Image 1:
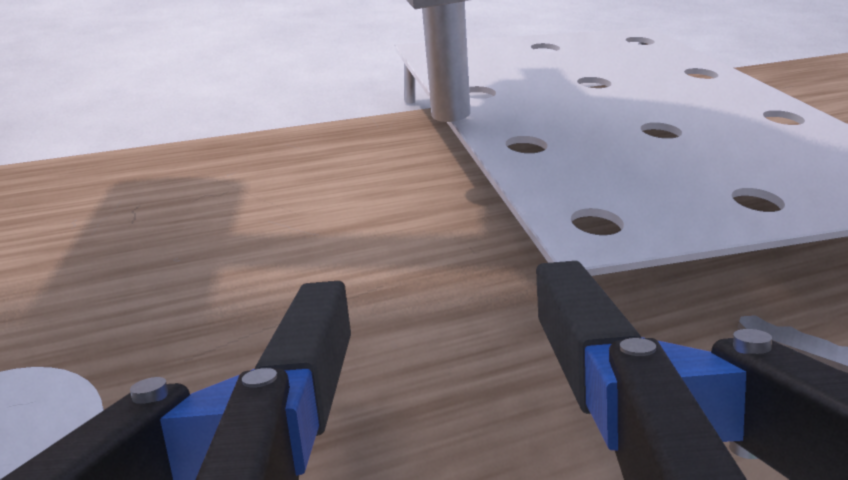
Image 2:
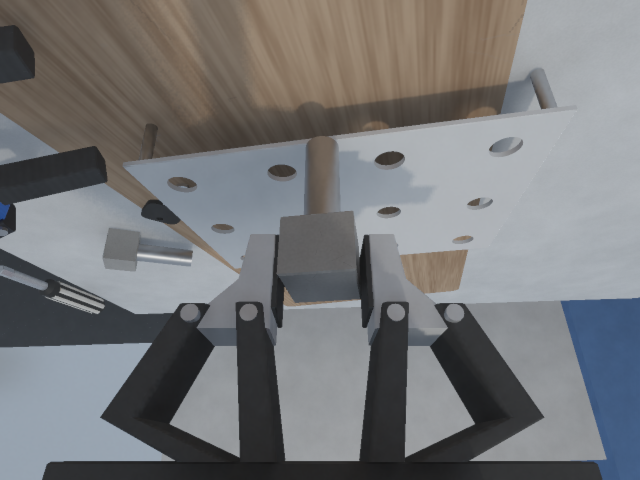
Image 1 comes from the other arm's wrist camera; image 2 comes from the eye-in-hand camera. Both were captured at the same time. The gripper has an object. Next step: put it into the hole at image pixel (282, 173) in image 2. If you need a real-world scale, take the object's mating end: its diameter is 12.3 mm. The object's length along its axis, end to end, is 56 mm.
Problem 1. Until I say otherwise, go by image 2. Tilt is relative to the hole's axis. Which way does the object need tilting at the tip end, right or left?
Left
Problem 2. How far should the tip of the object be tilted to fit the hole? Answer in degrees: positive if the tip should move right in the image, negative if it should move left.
-2°
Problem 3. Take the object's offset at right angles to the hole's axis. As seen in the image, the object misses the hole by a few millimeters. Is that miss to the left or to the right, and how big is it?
To the right, 16 mm
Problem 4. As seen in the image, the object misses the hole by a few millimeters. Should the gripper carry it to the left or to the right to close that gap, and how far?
To the left, 16 mm
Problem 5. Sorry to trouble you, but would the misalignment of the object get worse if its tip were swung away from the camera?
Yes
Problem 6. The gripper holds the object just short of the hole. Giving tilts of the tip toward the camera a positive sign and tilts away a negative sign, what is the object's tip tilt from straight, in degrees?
-6°
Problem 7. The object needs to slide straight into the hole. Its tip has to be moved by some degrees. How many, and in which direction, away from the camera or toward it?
6 degrees, toward the camera.
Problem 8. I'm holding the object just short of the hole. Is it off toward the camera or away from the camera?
It's off toward the camera.
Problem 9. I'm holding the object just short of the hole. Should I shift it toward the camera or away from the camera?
I should shift it away from the camera.
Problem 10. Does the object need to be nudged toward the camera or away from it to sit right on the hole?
Away from it
